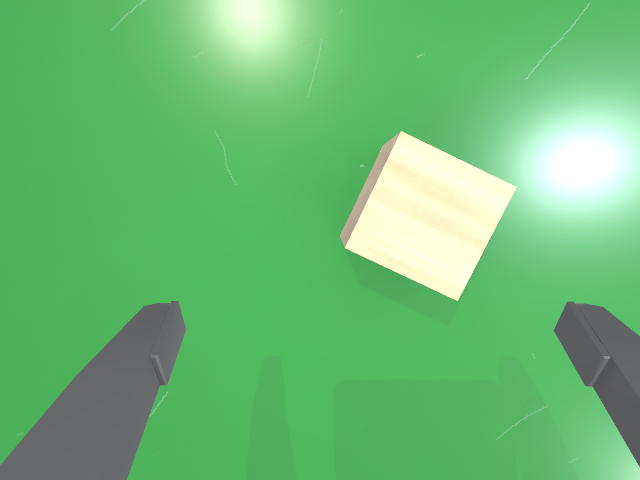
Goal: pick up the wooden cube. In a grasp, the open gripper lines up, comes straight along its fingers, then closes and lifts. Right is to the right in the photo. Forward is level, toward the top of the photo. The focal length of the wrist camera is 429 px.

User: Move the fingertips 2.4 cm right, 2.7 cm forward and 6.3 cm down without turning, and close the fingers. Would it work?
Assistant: Yes.

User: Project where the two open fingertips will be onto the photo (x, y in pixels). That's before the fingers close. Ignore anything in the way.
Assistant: [309, 186] and [535, 186]

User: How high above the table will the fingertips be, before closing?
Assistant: 1.0 cm

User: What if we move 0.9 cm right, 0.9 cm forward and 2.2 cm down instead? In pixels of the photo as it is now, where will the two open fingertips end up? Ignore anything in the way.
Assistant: [244, 256] and [548, 257]
